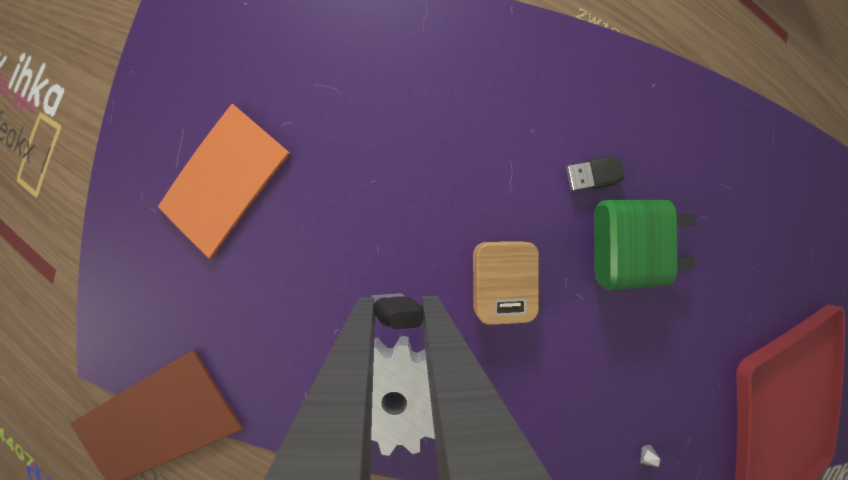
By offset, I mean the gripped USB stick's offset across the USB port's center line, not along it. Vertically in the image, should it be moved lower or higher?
Lower

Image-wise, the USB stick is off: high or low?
High

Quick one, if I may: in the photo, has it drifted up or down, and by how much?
Up, 8.2 mm

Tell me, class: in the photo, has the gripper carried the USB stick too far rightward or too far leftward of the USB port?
It has carried it too far leftward.

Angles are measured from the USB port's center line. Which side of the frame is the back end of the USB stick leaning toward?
Right

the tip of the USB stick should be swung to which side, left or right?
right

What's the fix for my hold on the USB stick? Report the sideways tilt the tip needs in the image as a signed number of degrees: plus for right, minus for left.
16°

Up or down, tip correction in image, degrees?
Down 3°

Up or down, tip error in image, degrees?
Up 3°
